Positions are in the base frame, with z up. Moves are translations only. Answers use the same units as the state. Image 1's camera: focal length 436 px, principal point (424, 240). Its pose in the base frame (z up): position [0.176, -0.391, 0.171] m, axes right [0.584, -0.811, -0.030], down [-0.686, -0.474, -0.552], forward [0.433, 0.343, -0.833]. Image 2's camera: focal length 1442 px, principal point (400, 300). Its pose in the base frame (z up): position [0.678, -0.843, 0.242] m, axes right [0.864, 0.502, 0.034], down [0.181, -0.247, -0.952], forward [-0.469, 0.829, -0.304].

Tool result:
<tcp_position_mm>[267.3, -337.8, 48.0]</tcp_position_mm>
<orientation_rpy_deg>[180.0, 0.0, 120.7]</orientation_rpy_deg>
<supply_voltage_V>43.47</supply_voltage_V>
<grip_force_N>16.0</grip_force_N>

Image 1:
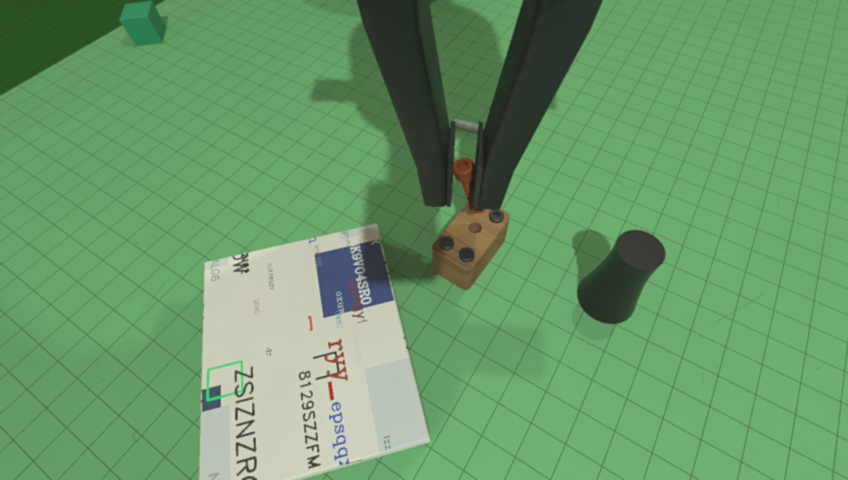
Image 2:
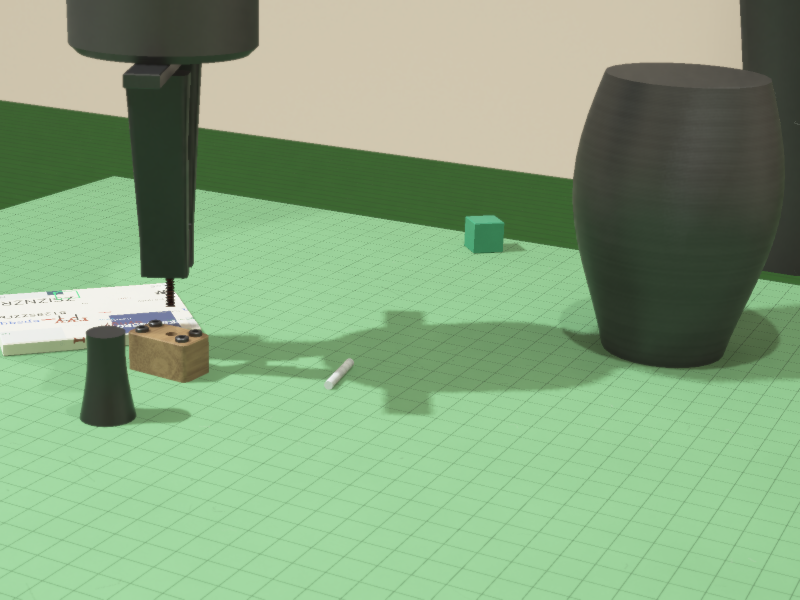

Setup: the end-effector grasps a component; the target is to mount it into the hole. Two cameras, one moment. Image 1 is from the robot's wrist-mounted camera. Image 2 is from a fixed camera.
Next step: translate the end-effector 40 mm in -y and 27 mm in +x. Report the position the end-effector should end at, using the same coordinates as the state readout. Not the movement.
[294.3, -377.8, 48.0]
